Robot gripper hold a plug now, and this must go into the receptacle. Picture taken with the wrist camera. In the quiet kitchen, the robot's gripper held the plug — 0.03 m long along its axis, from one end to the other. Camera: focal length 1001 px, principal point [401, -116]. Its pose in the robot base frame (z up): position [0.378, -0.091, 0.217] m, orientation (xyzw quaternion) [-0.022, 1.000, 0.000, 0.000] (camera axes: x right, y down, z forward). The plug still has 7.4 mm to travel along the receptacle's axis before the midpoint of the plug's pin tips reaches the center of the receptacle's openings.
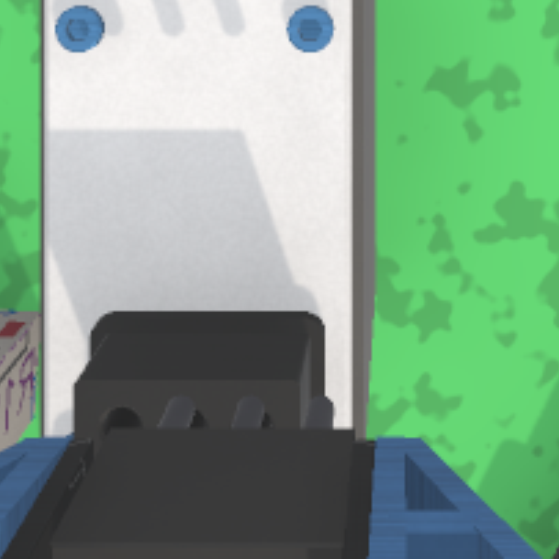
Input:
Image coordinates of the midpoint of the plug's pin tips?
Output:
[251, 409]

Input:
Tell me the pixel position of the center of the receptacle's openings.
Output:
[186, 428]

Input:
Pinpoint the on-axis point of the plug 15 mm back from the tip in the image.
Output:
[228, 488]

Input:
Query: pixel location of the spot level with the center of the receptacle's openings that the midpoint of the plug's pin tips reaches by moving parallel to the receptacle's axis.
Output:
[260, 377]

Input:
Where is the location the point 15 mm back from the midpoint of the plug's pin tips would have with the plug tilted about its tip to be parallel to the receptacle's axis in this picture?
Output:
[228, 488]

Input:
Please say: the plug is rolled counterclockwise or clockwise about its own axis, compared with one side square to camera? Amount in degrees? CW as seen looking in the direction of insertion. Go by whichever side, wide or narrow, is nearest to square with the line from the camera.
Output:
16° counterclockwise

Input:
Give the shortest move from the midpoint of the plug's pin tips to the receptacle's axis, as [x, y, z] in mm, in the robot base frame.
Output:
[8.7, 6.6, 0.0]

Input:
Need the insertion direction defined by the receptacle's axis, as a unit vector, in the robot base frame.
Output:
[0.00, 0.00, -1.00]

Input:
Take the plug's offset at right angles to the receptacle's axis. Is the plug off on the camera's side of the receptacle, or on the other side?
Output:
the camera's side

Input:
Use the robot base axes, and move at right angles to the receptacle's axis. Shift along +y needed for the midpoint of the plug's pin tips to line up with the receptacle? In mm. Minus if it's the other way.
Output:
6.6
